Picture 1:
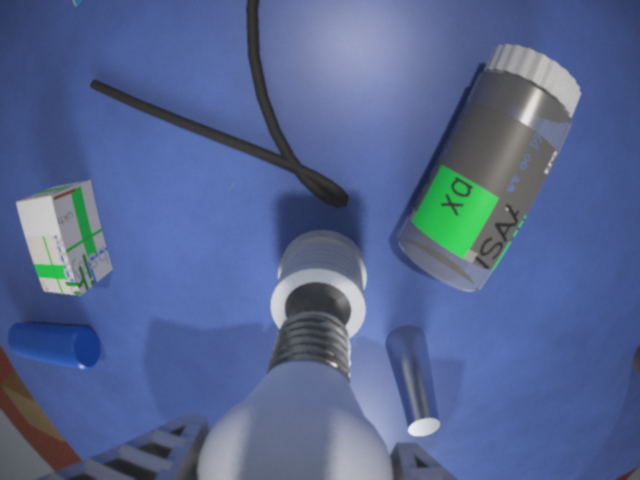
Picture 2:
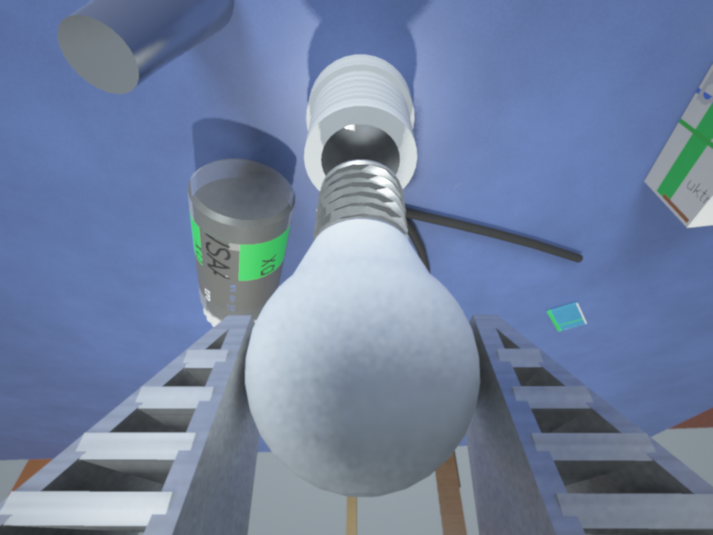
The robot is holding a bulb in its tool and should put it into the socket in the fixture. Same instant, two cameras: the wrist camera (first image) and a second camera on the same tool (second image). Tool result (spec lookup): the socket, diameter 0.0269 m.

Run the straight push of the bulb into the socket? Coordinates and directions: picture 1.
Yes. It's lined up and straight, so push it straight in.
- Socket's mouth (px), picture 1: (317, 311)
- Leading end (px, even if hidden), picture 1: (314, 337)
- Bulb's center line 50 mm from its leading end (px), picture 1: (297, 462)
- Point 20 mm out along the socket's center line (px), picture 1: (313, 343)
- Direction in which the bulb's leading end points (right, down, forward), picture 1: [0.07, -0.37, 0.93]
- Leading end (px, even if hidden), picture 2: (360, 194)
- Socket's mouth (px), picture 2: (360, 162)
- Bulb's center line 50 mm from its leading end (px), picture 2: (361, 342)
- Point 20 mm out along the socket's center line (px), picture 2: (360, 199)
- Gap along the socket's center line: 17.2 mm
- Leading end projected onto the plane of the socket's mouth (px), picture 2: (360, 162)
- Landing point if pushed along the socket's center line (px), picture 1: (317, 310)
